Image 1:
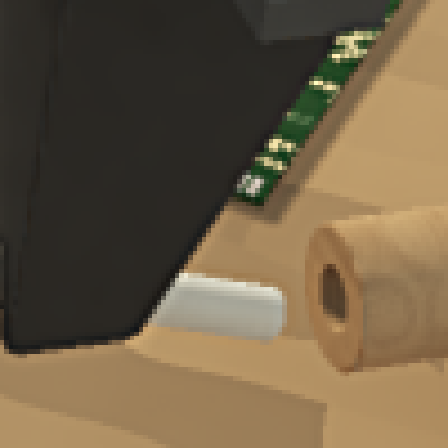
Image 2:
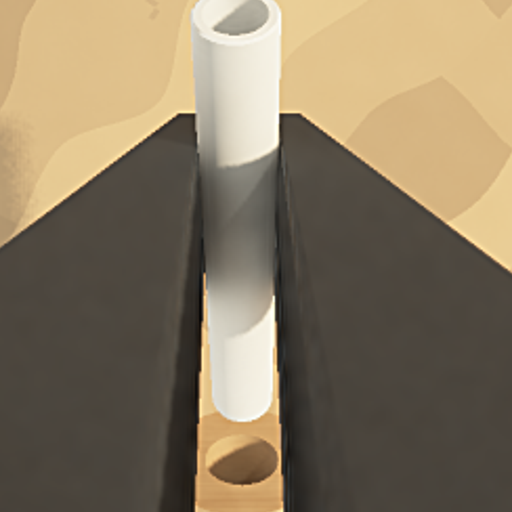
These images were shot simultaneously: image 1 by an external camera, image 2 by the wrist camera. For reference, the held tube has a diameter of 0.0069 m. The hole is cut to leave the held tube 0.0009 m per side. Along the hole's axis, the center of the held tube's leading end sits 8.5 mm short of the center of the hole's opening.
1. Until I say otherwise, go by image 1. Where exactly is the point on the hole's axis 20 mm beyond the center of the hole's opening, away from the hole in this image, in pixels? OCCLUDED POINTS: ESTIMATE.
(185, 320)

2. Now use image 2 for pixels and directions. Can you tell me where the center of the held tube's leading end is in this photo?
(242, 395)

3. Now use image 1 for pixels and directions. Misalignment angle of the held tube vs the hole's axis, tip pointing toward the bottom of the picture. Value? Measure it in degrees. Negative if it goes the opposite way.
14

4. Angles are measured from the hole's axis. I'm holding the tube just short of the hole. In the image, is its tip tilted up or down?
Down

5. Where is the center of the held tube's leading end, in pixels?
(269, 315)

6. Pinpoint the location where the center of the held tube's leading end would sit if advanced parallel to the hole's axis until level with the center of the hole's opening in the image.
(331, 305)

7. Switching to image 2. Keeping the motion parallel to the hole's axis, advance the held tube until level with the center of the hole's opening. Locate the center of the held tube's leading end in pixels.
(242, 451)

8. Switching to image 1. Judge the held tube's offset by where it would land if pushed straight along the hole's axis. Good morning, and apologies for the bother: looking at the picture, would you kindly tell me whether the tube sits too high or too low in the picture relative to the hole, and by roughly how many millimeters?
Too low, by 0.9 mm

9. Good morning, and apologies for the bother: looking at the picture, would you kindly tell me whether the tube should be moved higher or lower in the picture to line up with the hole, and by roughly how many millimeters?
Higher, by 0.9 mm

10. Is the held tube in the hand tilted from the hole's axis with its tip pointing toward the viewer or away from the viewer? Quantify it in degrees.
15° away

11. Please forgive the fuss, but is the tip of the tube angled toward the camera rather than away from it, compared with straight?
No

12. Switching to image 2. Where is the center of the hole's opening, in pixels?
(241, 459)

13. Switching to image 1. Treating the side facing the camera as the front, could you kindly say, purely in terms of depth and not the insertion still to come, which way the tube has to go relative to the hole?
Toward the front

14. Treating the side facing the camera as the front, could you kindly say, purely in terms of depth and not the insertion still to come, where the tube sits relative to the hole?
Behind it

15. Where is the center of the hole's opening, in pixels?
(333, 298)

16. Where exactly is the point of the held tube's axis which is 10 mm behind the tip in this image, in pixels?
(203, 304)

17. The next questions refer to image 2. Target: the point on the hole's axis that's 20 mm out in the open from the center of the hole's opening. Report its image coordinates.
(242, 318)

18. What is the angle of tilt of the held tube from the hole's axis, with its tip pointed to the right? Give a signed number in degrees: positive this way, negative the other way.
1

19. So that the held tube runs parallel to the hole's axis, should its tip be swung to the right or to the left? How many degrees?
1° left
